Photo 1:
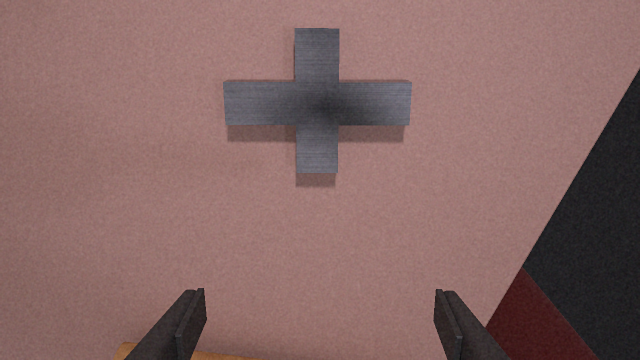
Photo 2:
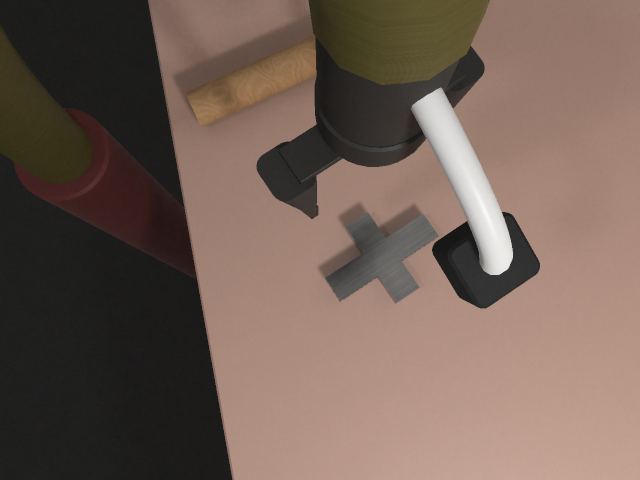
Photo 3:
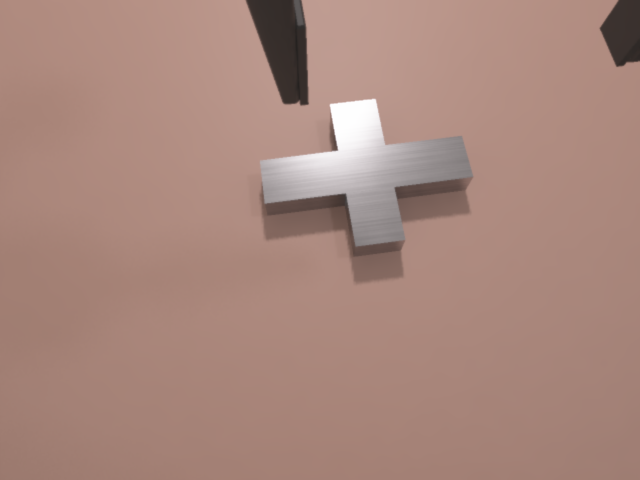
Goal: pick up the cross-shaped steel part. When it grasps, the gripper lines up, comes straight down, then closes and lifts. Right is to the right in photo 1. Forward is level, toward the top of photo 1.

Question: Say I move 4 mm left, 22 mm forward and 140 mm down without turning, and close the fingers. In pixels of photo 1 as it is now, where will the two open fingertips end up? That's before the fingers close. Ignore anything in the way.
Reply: (254, 142) and (379, 142)

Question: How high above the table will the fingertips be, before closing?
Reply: 9 mm

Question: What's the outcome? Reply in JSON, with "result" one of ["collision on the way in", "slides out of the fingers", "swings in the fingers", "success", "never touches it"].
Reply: {"result": "success"}

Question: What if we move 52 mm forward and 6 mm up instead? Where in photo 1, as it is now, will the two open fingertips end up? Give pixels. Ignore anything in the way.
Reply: (186, 156) and (452, 156)
